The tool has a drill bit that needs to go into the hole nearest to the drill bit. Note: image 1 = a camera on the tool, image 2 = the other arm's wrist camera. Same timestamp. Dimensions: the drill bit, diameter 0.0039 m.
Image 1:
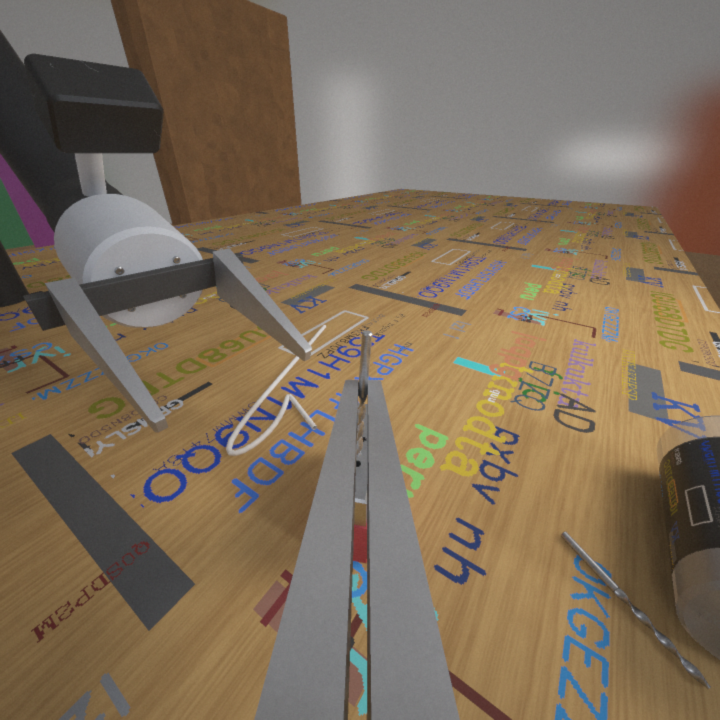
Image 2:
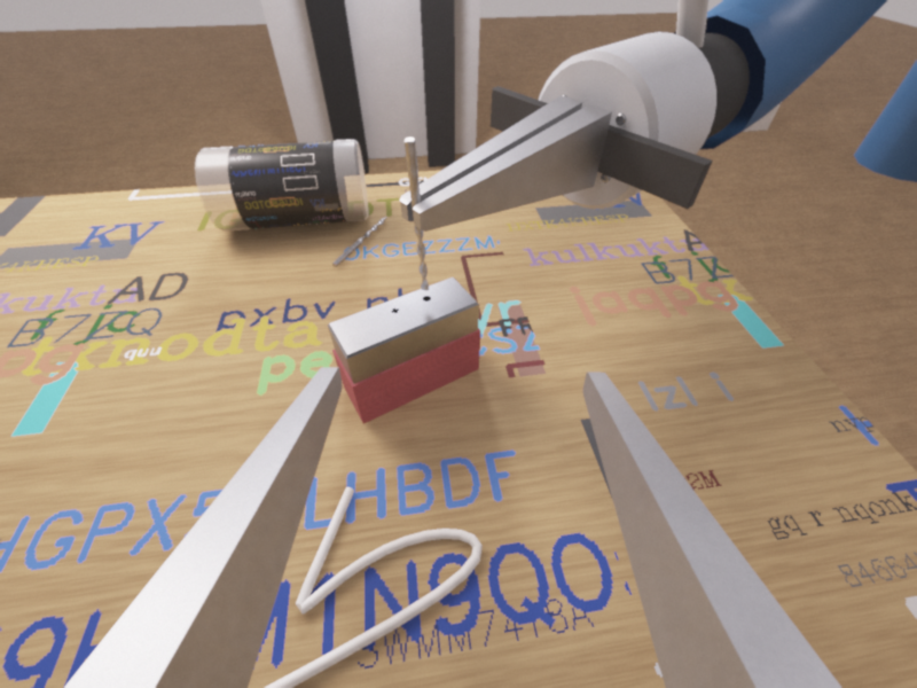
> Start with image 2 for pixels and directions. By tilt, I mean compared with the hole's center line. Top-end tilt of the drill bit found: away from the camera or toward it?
The top end is tilted 2.3° away from the camera.
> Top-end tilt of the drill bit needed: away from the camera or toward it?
The top end needs tilting 2.3° toward the camera.
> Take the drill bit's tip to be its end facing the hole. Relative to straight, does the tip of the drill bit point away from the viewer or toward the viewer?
toward
